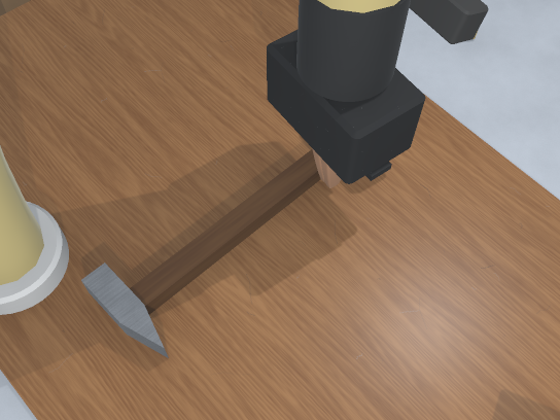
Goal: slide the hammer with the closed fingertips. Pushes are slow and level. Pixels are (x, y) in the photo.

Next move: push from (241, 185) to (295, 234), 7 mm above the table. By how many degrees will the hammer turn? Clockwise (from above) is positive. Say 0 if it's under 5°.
23
